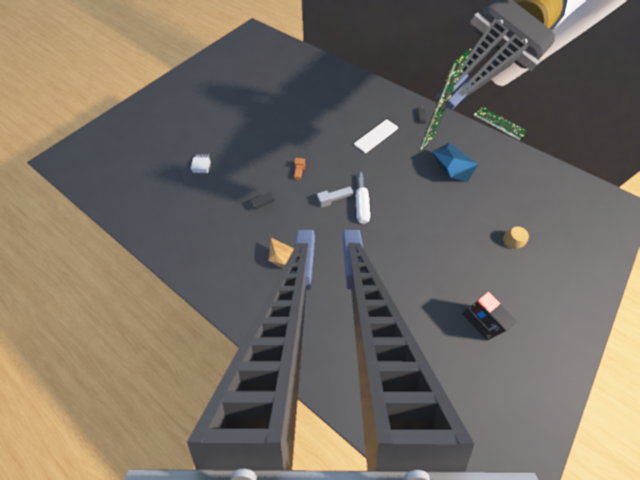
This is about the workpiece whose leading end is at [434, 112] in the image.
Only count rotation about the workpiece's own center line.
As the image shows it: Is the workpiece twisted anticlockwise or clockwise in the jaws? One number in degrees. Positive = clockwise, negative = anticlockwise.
-14.4
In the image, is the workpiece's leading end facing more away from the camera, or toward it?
toward
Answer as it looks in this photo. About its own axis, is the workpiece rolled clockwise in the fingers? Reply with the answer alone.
no
